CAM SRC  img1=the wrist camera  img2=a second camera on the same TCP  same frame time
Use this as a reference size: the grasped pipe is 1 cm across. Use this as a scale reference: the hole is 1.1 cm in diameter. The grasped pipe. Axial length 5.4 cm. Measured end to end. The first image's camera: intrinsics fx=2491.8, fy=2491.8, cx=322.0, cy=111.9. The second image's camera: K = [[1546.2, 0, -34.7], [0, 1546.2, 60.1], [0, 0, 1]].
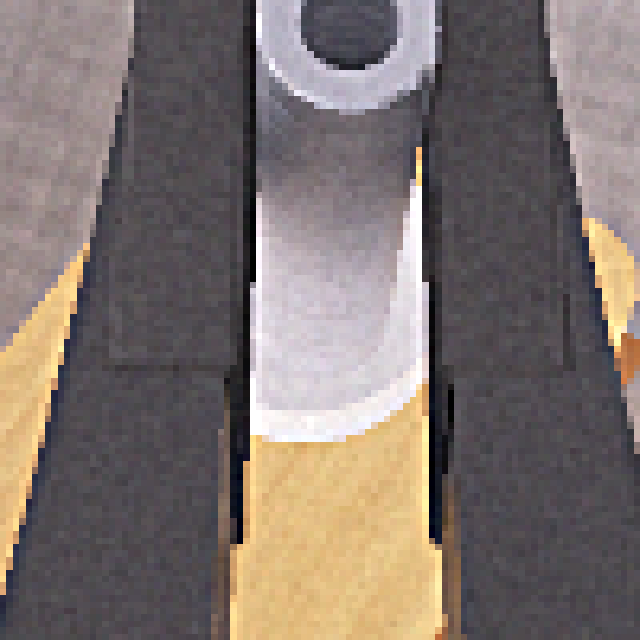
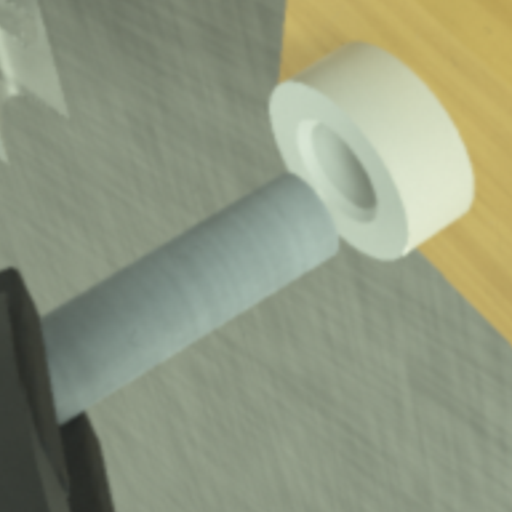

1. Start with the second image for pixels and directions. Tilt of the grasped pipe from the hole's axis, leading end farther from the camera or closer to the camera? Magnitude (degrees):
farther, 1 degree

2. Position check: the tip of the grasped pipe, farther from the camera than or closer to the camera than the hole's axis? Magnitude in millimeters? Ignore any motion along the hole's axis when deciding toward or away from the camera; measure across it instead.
closer, 6 mm

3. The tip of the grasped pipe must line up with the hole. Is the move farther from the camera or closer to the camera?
farther

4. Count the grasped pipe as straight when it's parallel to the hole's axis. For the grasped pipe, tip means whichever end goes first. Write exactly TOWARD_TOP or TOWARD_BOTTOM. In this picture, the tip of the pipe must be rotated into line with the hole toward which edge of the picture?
TOWARD_TOP

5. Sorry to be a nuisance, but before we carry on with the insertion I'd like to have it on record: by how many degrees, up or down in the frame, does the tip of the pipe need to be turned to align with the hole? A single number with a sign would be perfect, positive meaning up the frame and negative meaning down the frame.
+2°
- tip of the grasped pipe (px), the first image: x=320, y=315
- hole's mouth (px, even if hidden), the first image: x=304, y=271
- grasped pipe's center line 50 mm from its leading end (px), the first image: x=347, y=49
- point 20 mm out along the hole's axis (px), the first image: x=301, y=183
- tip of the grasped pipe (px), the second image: x=307, y=213
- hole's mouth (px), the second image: x=336, y=171
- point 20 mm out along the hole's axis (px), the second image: x=190, y=266
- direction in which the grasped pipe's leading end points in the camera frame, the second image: [0.85, -0.46, 0.26]
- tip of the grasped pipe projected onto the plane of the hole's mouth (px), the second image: x=365, y=175
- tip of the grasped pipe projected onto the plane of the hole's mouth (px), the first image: x=320, y=345
